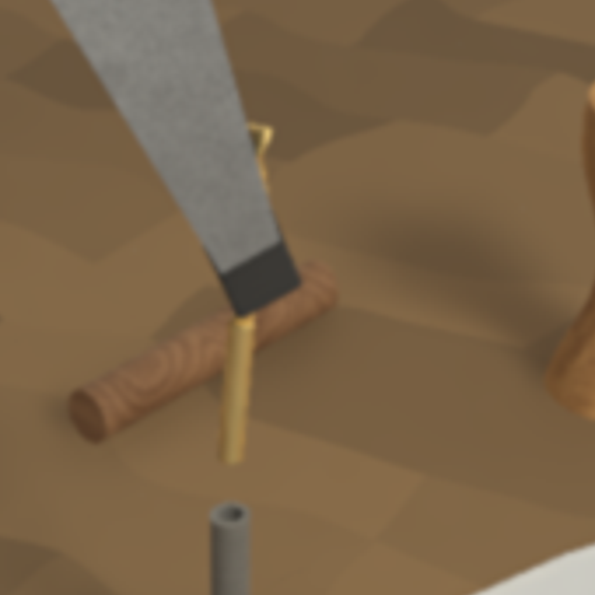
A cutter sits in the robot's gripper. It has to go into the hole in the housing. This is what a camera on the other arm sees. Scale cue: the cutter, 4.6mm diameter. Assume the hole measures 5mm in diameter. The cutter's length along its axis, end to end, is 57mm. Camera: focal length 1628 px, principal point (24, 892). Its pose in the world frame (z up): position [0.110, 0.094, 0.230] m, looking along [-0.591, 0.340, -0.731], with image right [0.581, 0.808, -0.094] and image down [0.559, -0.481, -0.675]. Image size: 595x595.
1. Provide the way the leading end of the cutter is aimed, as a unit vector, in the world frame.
[0.04, -0.14, -0.99]

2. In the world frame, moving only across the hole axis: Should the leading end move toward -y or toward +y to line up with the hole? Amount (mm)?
0 mm

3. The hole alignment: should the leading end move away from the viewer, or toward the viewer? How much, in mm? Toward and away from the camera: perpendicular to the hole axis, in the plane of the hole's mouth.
0 mm

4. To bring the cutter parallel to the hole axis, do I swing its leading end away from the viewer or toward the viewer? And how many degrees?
7 degrees away

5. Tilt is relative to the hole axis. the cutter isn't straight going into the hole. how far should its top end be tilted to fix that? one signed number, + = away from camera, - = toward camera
-7°

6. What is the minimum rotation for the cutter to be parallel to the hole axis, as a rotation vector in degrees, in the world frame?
[8, 2, 0]

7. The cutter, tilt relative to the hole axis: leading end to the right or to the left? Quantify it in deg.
5 degrees left

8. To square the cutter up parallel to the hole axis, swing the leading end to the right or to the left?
Right

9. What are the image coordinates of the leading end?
(229, 459)

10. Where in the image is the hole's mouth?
(230, 514)

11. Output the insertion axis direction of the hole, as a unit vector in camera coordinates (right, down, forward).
[0.09, 0.68, 0.73]

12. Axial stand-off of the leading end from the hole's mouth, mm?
12 mm

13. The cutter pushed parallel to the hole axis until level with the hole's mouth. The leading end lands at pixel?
(230, 514)

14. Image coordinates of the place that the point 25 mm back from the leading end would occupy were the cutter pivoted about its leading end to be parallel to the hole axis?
(229, 331)
